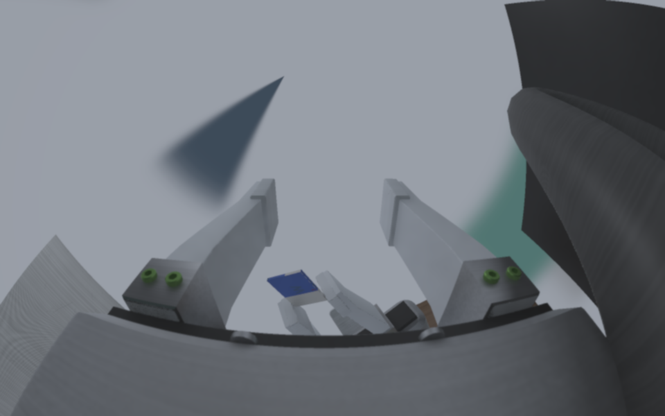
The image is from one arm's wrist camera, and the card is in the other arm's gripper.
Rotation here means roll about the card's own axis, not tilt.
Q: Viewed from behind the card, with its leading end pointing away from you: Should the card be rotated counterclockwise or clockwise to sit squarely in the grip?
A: Clockwise
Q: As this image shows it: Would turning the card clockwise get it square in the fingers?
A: No
